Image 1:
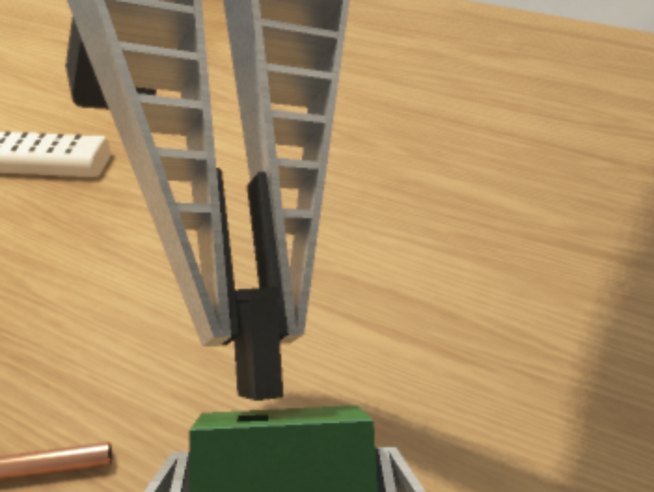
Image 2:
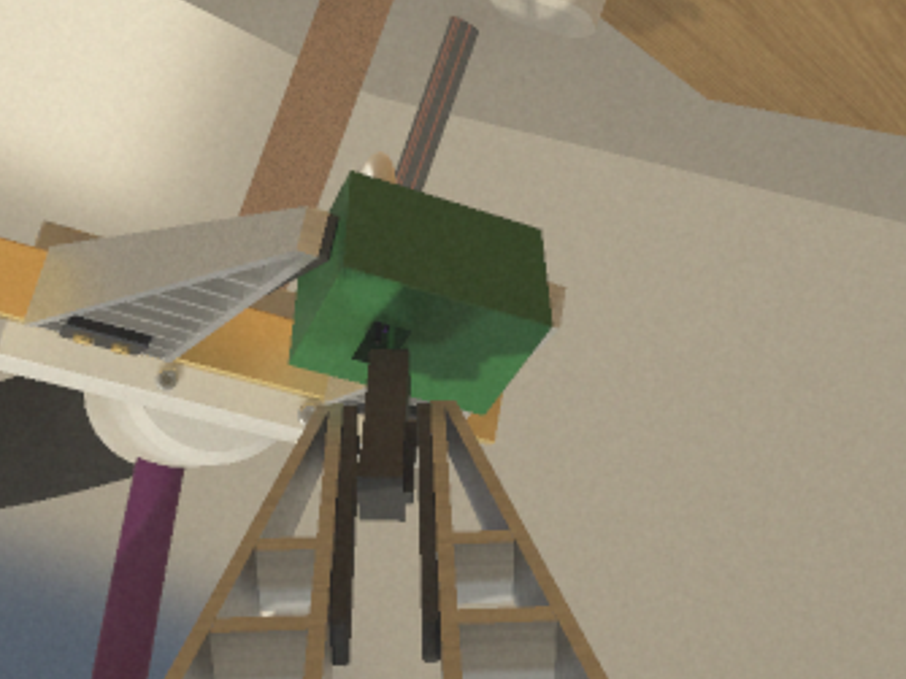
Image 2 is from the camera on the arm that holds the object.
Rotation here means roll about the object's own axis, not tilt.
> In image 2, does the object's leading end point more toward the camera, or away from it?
away
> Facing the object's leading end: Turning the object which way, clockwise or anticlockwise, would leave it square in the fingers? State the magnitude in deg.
0°
